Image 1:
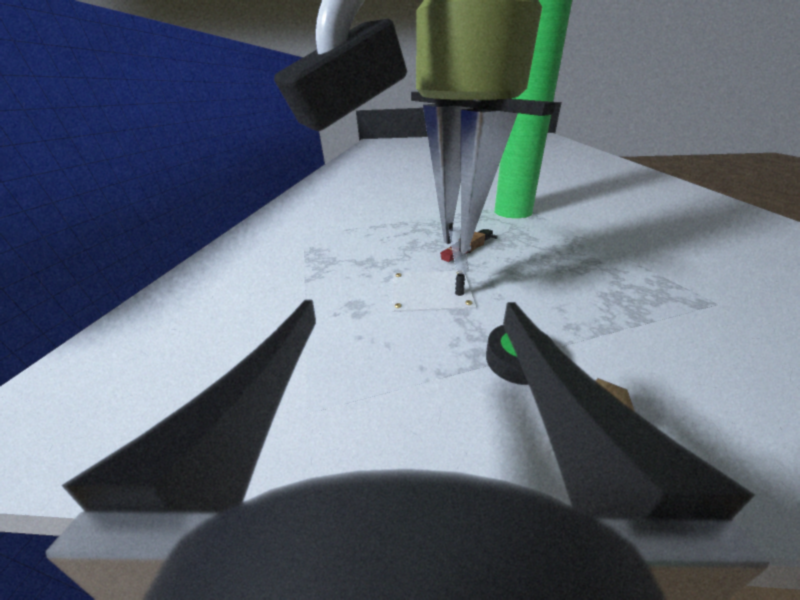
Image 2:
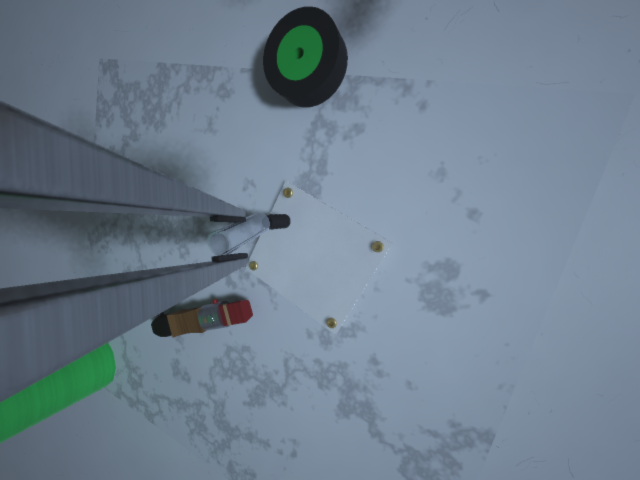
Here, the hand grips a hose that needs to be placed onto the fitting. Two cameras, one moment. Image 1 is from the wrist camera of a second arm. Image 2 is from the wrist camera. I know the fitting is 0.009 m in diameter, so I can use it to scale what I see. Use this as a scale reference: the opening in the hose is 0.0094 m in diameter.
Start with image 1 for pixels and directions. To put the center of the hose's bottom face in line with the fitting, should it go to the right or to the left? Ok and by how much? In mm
left, 1.6 mm
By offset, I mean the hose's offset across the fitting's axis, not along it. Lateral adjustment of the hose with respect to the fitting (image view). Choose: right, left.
Left
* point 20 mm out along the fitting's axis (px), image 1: [462, 254]
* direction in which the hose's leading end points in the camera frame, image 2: [0.27, -0.28, 0.92]
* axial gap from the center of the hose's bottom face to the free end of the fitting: 3.2 mm
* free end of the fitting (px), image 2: [267, 222]
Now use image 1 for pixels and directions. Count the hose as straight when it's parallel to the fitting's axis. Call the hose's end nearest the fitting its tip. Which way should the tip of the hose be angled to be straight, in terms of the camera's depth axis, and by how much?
Away from the camera, 4°
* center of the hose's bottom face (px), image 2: [260, 222]
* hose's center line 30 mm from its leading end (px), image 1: [457, 239]
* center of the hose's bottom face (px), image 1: [462, 271]
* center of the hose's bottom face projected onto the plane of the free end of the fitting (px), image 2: [263, 222]
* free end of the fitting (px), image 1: [460, 274]
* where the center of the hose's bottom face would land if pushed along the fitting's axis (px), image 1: [462, 274]
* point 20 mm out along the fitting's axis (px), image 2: [245, 223]
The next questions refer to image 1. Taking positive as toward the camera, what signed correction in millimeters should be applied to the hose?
+1.6 mm
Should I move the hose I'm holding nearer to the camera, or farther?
I should move it nearer.
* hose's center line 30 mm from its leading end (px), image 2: [231, 237]
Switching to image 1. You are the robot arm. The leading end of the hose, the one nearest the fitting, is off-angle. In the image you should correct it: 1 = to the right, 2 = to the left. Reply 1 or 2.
2
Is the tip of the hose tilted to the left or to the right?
The tip is tilted to the right.
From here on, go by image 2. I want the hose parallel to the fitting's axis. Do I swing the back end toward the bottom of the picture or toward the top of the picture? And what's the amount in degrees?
up, 11°
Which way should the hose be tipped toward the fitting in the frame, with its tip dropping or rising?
dropping
